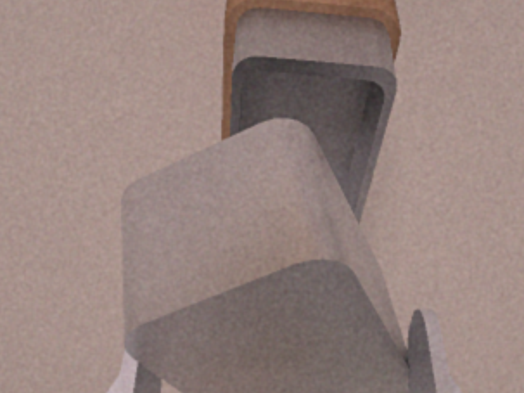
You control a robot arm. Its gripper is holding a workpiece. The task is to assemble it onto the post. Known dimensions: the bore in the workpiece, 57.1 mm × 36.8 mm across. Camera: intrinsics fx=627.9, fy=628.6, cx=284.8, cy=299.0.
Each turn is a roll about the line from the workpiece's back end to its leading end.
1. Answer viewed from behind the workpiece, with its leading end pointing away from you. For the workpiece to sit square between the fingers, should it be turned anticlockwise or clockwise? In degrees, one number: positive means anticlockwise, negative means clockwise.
-22.8
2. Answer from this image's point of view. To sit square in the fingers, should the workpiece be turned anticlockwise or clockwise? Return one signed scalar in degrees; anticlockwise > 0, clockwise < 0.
-22.8
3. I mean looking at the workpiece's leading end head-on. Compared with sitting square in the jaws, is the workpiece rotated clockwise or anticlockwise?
Clockwise
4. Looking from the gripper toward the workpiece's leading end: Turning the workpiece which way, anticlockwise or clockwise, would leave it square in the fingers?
Clockwise
